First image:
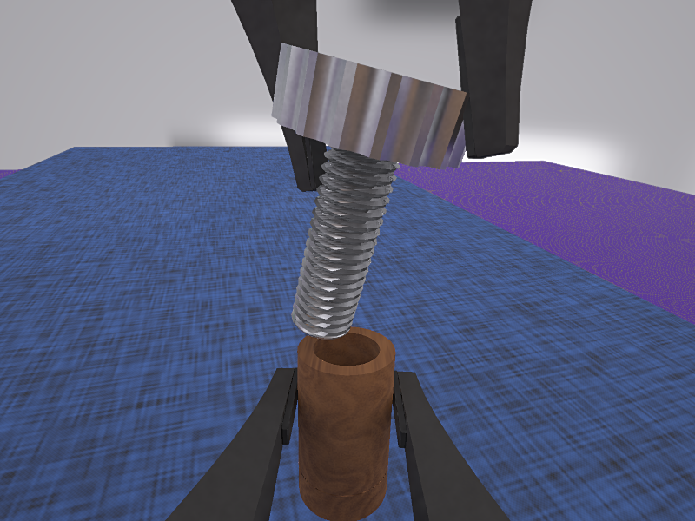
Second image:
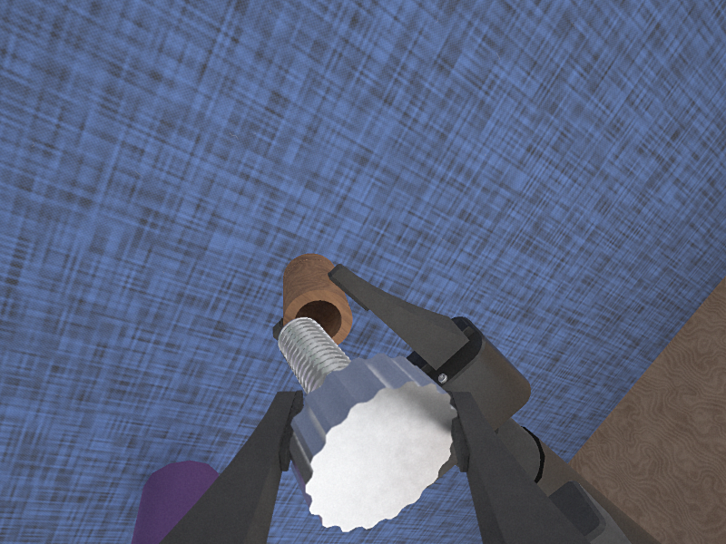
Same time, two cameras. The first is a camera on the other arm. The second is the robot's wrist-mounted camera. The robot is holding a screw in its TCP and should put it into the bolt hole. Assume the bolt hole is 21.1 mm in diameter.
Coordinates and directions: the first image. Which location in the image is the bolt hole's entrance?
[346, 347]
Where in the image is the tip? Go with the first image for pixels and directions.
[321, 320]
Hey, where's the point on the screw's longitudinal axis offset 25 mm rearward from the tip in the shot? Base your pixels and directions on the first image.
[338, 253]
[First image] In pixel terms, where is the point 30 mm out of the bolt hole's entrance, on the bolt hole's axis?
[349, 256]
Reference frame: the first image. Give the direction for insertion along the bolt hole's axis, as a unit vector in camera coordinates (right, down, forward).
[-0.03, 0.96, 0.27]
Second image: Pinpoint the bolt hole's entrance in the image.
[318, 321]
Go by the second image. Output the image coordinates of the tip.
[299, 337]
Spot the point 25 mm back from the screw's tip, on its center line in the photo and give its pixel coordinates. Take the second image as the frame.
[321, 367]
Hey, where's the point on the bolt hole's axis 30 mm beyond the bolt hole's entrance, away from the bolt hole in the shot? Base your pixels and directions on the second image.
[325, 358]
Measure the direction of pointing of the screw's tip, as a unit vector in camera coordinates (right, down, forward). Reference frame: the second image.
[-0.46, -0.31, 0.83]
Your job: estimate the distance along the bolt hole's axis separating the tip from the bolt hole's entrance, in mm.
7.2
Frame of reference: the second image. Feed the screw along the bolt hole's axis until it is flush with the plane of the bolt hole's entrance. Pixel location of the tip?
[298, 329]
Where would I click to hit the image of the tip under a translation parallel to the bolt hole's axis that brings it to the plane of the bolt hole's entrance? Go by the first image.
[321, 341]
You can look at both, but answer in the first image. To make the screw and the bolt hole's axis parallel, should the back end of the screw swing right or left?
left
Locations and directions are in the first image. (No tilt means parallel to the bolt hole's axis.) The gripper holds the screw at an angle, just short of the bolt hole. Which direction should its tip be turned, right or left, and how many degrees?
Right, 12 degrees
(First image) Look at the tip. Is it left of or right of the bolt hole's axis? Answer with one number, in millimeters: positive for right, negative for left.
-8.2
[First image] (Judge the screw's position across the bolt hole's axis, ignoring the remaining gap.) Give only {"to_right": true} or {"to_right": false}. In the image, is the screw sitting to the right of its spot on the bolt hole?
{"to_right": false}
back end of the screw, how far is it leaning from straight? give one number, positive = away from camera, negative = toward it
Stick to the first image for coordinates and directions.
-12°
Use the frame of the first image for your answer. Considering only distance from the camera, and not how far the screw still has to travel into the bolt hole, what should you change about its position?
Move it closer to the camera
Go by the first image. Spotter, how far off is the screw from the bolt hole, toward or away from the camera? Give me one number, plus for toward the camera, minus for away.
-4.4 mm
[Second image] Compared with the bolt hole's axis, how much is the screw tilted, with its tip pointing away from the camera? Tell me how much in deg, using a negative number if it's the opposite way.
-1
